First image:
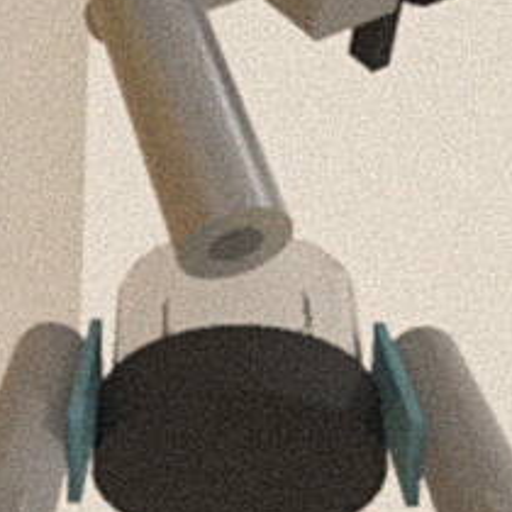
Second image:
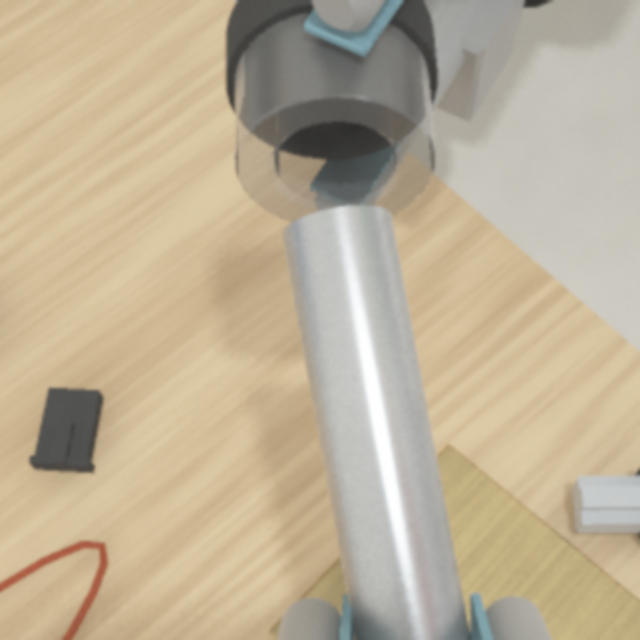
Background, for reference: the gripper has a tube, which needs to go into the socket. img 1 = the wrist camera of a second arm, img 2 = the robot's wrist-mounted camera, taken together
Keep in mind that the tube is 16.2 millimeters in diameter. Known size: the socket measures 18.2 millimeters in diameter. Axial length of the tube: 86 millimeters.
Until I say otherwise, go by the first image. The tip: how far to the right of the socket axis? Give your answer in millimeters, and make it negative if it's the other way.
0.1
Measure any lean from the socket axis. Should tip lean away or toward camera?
toward
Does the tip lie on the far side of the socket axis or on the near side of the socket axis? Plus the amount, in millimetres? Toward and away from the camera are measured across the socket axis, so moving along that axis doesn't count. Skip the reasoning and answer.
far side, 0.2 mm
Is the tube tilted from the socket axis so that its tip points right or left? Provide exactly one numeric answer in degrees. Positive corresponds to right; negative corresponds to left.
17
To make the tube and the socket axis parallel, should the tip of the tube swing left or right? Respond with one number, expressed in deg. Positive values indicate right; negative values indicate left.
-17
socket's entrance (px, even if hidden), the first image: x=236, y=305
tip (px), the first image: x=236, y=244
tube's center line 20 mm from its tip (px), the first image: x=193, y=129
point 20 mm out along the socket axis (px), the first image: x=234, y=189
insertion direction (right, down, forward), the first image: [-0.01, 0.73, -0.69]
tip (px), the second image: x=336, y=226
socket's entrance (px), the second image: x=335, y=169
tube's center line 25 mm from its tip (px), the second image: x=367, y=394
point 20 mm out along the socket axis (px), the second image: x=341, y=284
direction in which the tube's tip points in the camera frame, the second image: [-0.18, -0.98, 0.05]
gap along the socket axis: 10.2 mm
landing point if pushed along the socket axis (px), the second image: x=334, y=169
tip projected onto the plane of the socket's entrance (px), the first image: x=237, y=306
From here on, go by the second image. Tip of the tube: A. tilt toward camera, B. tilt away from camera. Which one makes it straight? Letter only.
B
